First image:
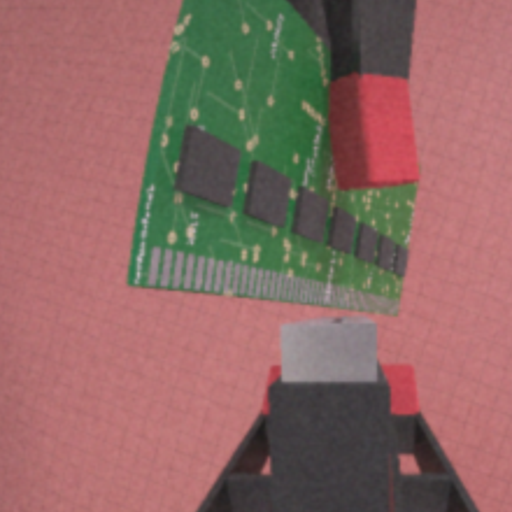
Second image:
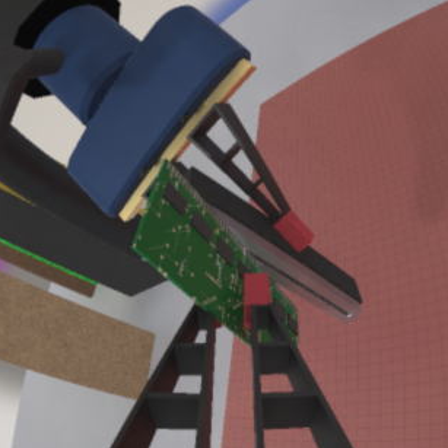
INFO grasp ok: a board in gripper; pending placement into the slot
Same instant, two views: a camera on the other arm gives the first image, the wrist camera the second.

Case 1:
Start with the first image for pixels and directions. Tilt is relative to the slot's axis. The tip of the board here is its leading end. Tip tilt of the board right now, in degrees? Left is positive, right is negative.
+9°
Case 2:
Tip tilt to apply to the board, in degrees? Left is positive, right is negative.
-9°
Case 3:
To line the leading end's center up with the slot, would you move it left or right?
right
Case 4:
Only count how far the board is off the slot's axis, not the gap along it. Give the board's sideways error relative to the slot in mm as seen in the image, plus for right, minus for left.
-3.3 mm
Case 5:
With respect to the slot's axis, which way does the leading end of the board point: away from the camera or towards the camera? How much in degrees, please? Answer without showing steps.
away, 1 degree
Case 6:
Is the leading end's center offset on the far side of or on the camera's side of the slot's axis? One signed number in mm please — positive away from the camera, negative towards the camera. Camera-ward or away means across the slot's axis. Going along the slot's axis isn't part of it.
-25.3
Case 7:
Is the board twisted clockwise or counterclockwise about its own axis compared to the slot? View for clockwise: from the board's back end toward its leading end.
clockwise
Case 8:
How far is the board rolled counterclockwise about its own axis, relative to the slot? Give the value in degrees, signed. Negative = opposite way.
-18
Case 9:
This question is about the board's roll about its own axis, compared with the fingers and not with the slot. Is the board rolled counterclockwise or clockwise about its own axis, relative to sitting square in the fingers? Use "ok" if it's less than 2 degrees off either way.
counterclockwise
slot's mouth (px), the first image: (340, 318)
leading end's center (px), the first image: (323, 306)
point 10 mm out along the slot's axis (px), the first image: (340, 271)
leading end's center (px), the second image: (244, 248)
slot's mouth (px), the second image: (283, 274)
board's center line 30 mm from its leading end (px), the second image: (239, 311)
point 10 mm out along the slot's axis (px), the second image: (286, 291)
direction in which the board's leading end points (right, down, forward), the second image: [0.05, -0.81, 0.58]
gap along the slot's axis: 2.3 mm
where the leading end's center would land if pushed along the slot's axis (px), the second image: (243, 244)
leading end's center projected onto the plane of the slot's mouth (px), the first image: (323, 320)
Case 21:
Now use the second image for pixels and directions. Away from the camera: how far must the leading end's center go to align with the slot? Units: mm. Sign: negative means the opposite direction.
+20.7
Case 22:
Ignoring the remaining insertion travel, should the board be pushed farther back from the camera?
Yes.
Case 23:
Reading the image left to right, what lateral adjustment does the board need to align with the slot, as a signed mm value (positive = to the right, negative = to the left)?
+15.0 mm
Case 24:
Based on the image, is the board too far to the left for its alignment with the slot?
Yes
